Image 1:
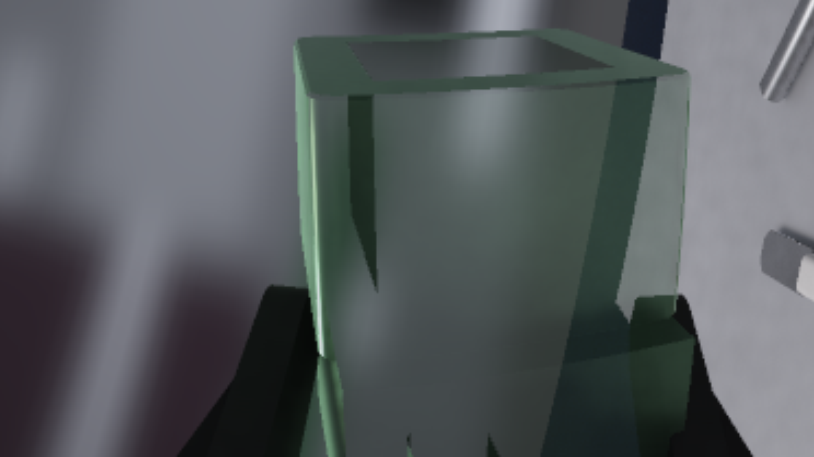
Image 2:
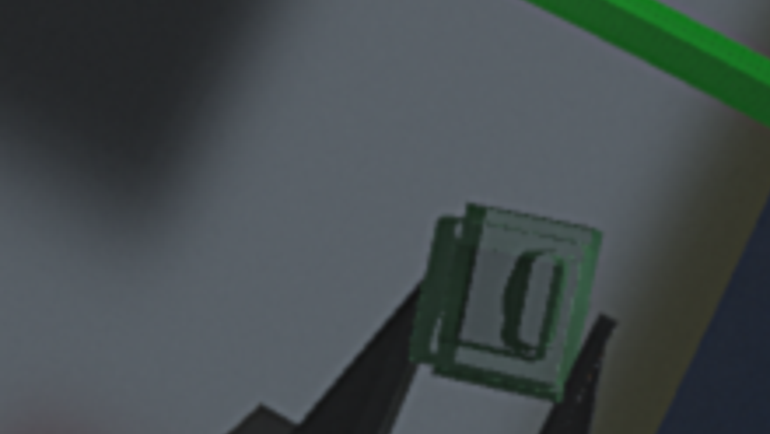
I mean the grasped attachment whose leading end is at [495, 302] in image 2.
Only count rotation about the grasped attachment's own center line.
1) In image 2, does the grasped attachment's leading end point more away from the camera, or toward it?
Toward
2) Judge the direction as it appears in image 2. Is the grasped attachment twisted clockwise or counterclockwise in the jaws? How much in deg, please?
15° counterclockwise
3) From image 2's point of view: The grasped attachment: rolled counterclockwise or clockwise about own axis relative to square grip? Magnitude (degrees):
15° counterclockwise
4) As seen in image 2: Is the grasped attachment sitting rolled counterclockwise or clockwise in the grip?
Counterclockwise
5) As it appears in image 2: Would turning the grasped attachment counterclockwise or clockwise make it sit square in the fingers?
Clockwise
